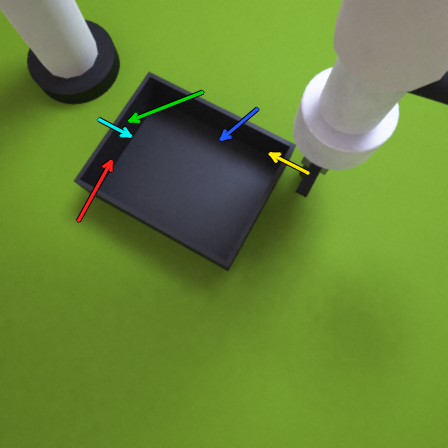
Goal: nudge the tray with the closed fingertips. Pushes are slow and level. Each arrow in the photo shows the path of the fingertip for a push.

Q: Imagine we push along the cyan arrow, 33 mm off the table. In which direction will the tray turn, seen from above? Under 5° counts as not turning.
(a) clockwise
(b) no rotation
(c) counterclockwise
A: b
